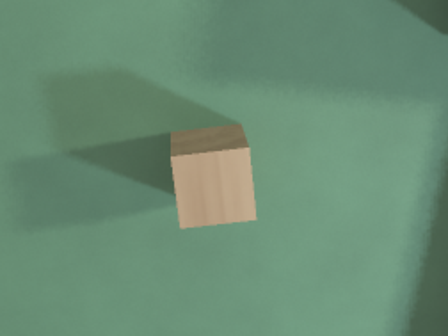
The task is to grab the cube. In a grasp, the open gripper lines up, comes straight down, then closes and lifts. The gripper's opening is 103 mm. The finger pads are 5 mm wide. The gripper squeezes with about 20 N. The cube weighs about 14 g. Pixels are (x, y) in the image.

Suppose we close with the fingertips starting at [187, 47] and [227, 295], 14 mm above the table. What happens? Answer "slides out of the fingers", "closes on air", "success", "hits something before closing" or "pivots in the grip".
success
